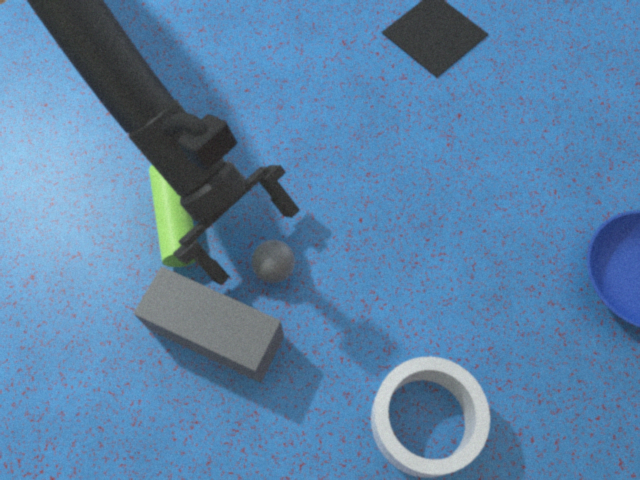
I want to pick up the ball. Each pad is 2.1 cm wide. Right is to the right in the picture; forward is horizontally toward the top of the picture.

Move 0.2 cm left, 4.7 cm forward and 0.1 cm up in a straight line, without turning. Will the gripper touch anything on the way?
No
